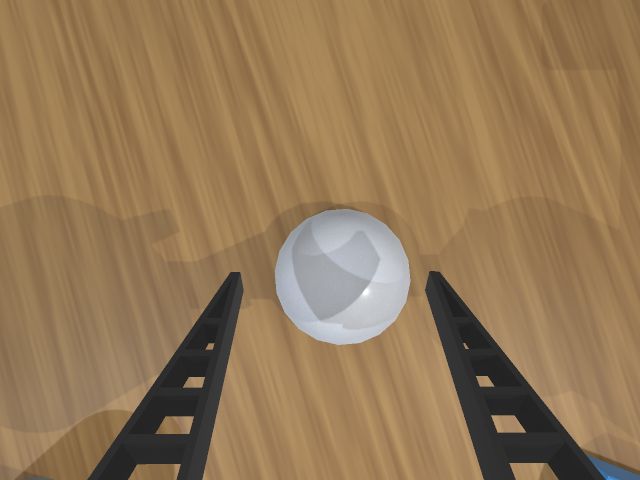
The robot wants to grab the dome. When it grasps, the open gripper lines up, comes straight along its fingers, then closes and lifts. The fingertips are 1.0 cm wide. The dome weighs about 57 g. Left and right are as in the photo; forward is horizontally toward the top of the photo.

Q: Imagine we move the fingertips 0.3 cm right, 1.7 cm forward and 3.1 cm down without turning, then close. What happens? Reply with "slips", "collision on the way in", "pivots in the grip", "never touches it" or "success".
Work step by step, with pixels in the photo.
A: Open fingertips: (263, 239) and (414, 238)
Their height above the table: 2.7 cm
Way in: clear.
The fingers overlap it by 1.5 cm from their tips.
They meet a corner or a slope.
That's too steep for friction to hold.
Answer: slips
